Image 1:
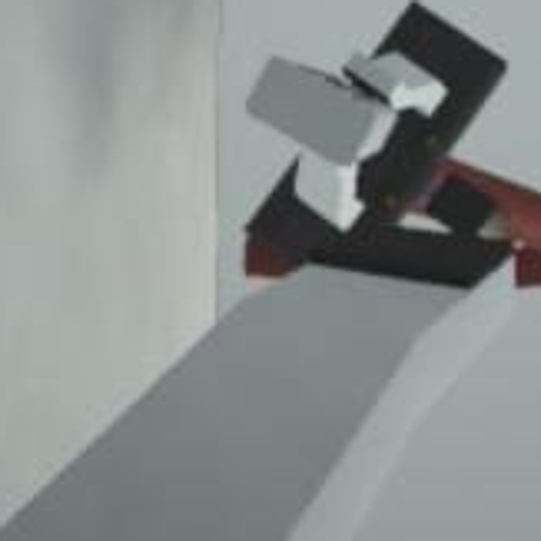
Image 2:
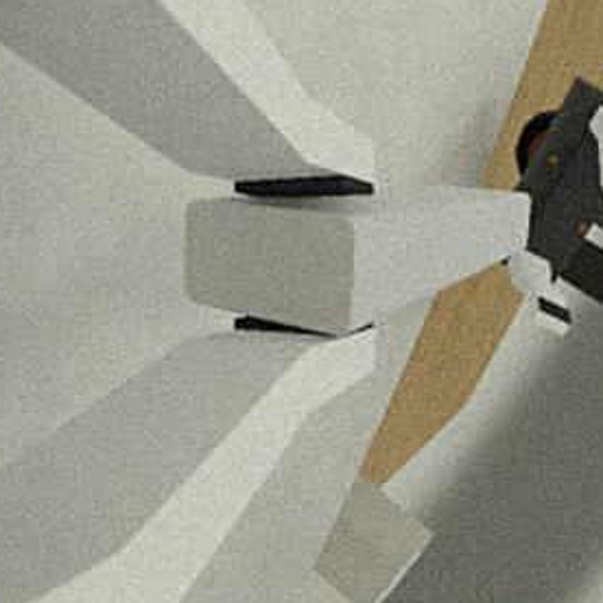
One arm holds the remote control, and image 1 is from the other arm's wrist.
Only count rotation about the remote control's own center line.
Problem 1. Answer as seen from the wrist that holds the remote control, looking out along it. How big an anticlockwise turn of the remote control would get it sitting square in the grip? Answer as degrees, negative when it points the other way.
8

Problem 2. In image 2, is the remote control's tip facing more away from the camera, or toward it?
Away

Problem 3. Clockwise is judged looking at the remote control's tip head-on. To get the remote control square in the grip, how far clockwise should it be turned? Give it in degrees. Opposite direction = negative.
8
